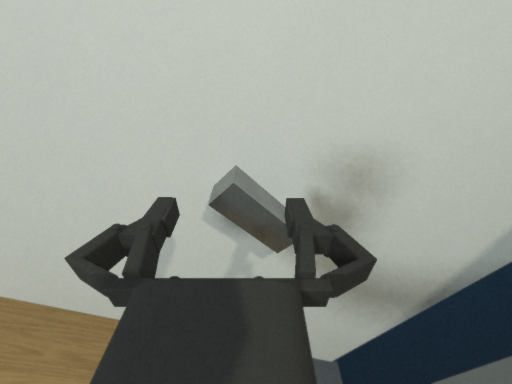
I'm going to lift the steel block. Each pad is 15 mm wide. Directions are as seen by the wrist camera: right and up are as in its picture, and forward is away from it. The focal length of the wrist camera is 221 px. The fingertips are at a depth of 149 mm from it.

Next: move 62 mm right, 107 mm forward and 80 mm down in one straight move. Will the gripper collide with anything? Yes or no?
No

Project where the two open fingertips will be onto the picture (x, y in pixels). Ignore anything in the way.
(264, 269) and (326, 269)

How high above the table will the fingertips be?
34 mm

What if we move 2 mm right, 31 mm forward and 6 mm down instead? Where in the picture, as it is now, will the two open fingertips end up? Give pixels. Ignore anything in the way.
(194, 211) and (282, 212)

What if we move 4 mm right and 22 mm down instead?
(183, 238) and (290, 239)
